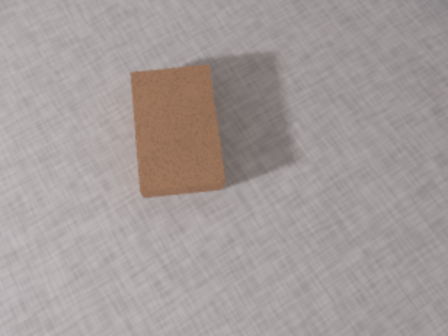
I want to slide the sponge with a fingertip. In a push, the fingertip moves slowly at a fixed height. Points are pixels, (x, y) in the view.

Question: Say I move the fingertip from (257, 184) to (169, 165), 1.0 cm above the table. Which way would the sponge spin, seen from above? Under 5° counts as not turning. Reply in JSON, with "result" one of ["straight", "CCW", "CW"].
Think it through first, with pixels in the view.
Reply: In the view, it goes mostly left.
The center of mass is at (176, 131).
The push's line passes below the center of mass.
Pushing left, below the center of mass, turns it clockwise.
Answer: {"result": "CW"}
